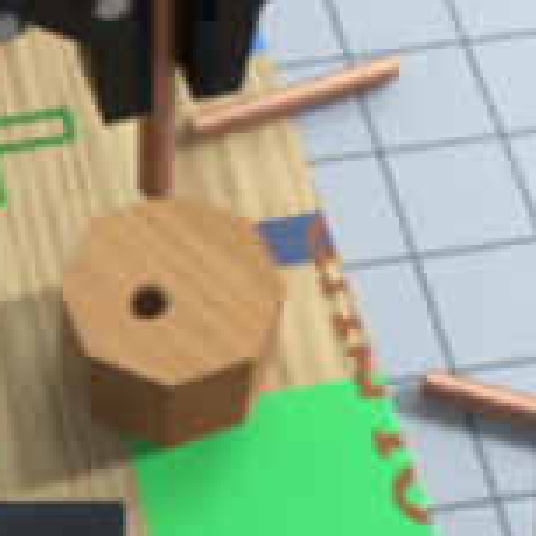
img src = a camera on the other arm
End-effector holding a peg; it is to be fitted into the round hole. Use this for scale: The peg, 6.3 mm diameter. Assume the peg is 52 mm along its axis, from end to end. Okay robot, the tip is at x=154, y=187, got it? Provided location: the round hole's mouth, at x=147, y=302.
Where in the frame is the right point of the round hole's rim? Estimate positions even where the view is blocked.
x=165, y=302

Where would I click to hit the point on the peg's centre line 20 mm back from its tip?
x=156, y=110

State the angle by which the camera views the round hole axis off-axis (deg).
32

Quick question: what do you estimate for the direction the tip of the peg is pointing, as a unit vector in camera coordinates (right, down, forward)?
[0.01, 0.55, 0.83]

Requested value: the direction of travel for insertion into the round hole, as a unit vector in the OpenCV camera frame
[0.01, 0.52, 0.85]

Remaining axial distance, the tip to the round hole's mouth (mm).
33.5 mm

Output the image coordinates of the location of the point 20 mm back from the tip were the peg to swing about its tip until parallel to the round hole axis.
x=156, y=113

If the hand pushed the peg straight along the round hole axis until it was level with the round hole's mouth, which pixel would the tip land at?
x=152, y=291

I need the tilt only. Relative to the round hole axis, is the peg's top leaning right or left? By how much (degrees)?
0°

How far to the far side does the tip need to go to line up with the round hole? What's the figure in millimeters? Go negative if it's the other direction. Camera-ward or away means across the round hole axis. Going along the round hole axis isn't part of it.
-2.4

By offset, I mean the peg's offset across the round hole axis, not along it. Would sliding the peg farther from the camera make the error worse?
Yes

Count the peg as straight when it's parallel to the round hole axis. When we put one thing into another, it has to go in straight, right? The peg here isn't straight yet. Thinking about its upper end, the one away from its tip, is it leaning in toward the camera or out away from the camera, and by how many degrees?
Out away from the camera, 2 degrees.

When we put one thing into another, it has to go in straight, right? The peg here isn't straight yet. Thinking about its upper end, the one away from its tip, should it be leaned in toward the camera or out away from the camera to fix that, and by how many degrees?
In toward the camera, 2 degrees.

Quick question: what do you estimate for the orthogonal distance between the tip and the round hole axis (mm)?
2.6
